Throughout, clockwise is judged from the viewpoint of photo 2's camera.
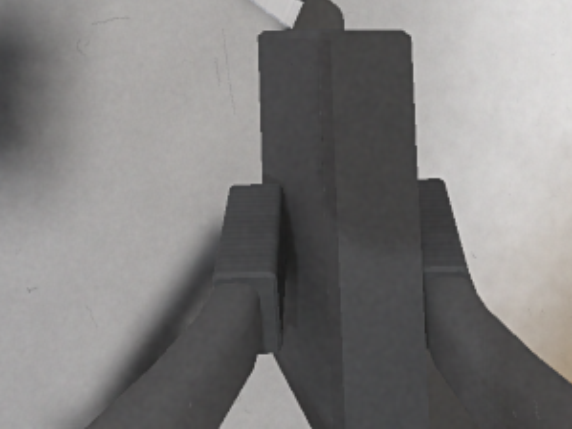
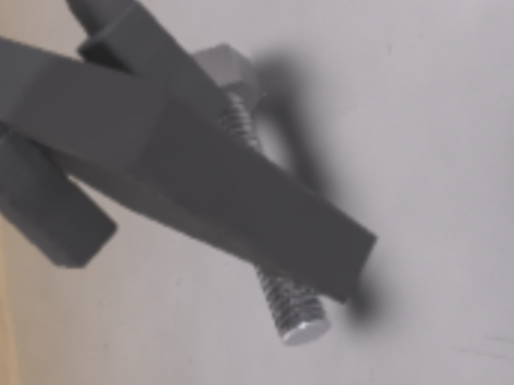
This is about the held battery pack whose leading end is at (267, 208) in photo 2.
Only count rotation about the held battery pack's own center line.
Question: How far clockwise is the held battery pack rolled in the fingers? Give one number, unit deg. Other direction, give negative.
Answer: -17

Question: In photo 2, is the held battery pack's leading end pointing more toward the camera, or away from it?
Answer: toward

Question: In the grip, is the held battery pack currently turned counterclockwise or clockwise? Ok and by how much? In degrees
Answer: counterclockwise, 17°
